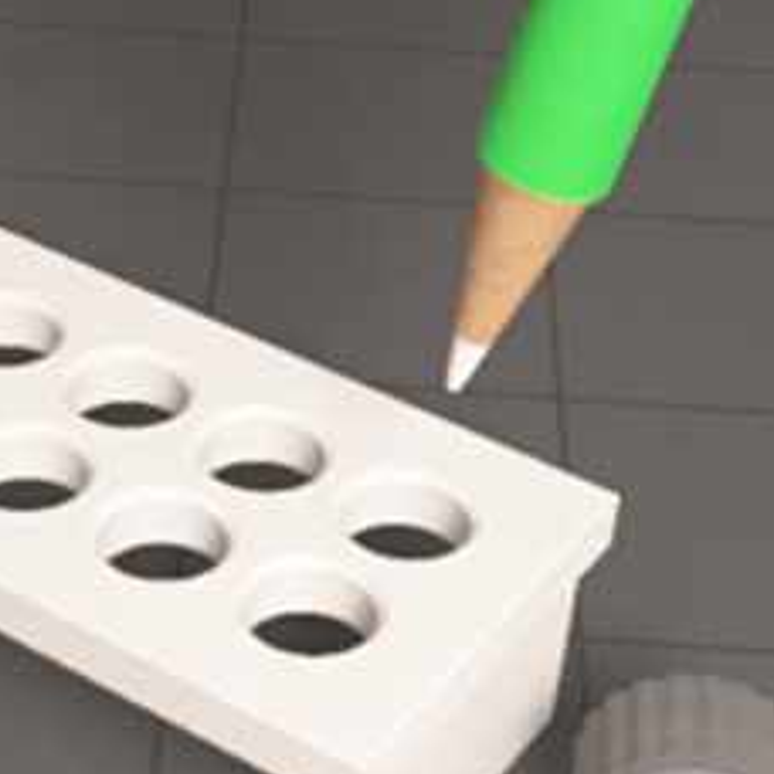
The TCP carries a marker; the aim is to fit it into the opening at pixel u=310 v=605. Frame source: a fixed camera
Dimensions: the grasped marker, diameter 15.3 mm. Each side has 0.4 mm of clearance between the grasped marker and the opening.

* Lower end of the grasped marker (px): (452, 386)
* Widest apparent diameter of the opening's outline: 137 px
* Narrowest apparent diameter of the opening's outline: 90 px
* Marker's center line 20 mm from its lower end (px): (511, 242)
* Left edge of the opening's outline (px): (242, 597)
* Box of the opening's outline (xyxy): [241, 560, 379, 651]
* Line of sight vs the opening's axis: 48.9°
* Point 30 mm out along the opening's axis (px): (328, 394)

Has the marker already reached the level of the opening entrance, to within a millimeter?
No
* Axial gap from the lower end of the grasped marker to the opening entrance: 20 mm
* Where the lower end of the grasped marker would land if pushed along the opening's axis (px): (435, 520)

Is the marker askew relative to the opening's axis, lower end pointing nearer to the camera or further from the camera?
Nearer

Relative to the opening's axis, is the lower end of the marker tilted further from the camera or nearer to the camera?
Nearer

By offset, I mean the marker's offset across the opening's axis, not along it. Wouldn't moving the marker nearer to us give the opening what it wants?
Yes

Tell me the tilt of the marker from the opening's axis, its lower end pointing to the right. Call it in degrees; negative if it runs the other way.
-12.4

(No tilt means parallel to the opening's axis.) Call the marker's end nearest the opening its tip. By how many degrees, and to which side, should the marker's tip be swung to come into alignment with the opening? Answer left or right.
12.4 degrees, right

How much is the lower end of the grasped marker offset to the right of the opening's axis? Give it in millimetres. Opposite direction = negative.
14

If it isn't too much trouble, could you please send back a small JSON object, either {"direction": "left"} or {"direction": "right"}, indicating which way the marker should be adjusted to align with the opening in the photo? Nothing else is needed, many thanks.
{"direction": "left"}
